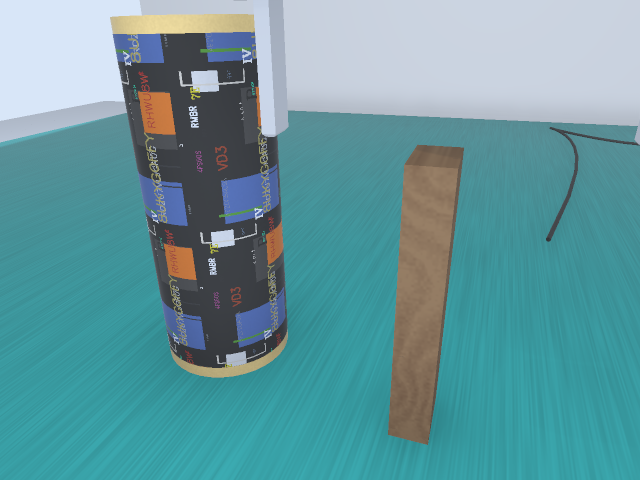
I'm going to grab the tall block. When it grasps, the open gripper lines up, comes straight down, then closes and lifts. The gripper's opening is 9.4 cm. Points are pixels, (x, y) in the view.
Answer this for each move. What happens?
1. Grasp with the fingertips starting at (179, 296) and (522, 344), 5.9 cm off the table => The fingers miss it, and close on air.
